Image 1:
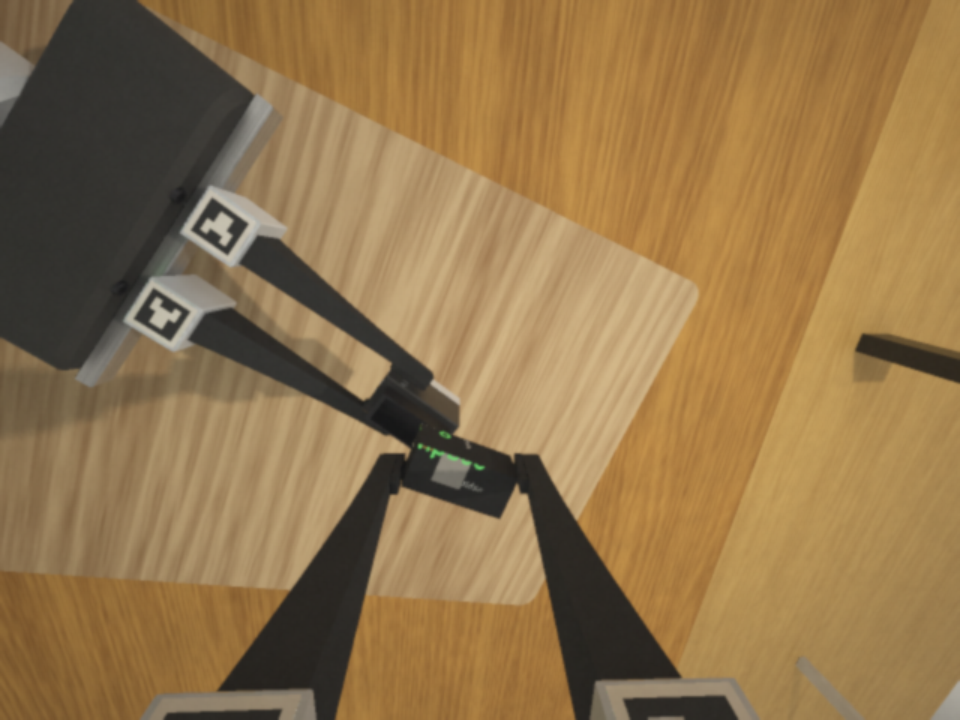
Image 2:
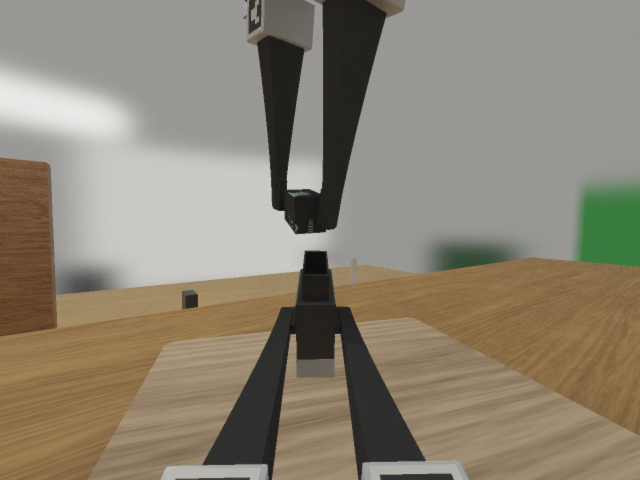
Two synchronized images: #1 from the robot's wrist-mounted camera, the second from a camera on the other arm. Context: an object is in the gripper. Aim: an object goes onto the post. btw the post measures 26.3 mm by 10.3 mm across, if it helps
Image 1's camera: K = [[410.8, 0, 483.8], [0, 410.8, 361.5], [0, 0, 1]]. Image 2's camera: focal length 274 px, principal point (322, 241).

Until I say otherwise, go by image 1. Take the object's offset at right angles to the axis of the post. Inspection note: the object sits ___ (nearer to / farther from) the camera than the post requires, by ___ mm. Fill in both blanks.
Farther from, 2.8 mm

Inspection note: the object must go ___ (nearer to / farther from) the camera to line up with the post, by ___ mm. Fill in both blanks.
Nearer to, 2.8 mm

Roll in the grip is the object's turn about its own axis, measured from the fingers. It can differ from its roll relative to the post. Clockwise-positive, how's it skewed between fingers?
+22°

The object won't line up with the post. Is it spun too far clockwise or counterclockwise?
It's spun 15° too far counterclockwise.

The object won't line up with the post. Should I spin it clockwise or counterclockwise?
Spin it 15° clockwise.

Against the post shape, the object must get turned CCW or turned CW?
CW

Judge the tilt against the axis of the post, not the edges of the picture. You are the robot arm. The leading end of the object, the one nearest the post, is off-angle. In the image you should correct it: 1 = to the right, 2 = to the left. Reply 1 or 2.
1

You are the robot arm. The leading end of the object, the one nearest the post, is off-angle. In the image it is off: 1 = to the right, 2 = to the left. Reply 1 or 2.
2

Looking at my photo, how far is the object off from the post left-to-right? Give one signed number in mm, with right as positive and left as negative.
+17.2 mm

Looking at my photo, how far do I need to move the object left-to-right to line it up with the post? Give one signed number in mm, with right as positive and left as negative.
-17.2 mm
